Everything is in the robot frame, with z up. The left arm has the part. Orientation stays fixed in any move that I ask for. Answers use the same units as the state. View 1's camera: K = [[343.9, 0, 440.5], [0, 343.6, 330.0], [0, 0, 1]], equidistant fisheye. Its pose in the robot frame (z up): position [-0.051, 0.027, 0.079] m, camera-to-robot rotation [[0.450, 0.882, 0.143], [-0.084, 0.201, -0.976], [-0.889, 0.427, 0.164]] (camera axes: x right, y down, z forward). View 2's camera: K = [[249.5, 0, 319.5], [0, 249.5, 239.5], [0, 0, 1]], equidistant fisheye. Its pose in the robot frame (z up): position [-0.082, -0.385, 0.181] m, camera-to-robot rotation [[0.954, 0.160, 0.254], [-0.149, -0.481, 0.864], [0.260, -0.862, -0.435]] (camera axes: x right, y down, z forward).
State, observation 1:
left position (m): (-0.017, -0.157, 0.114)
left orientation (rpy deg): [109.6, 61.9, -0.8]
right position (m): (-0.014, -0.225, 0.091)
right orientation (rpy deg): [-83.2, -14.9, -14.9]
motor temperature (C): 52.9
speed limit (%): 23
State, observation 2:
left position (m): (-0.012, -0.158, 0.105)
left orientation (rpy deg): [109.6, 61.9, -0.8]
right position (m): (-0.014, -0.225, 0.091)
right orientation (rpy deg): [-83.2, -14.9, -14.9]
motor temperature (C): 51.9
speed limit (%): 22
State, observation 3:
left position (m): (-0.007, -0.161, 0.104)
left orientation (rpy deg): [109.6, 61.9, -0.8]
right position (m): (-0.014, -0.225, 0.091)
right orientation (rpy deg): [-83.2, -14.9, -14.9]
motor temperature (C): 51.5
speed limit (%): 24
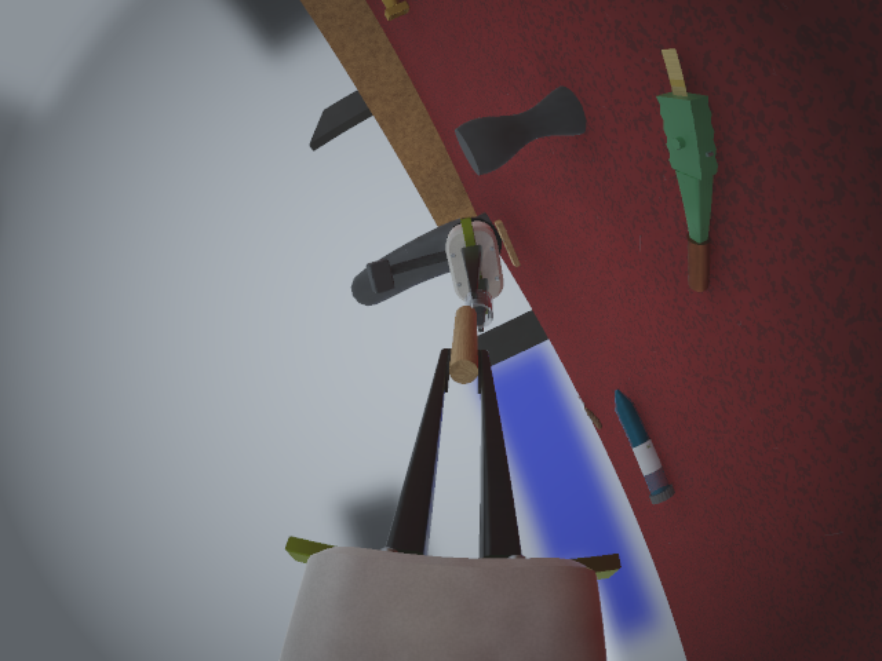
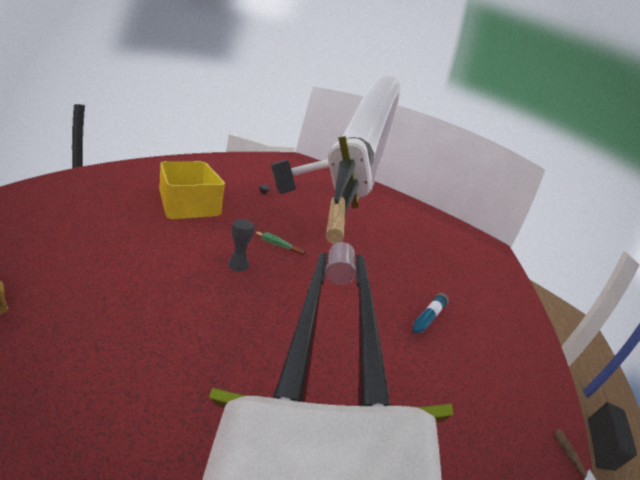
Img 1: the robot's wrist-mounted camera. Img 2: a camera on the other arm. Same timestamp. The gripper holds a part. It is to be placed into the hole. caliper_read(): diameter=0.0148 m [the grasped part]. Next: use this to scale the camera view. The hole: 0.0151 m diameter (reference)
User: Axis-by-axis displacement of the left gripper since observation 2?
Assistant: (0.005, -0.003, -0.001)

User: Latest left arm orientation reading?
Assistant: [109.6, 61.9, -0.8]
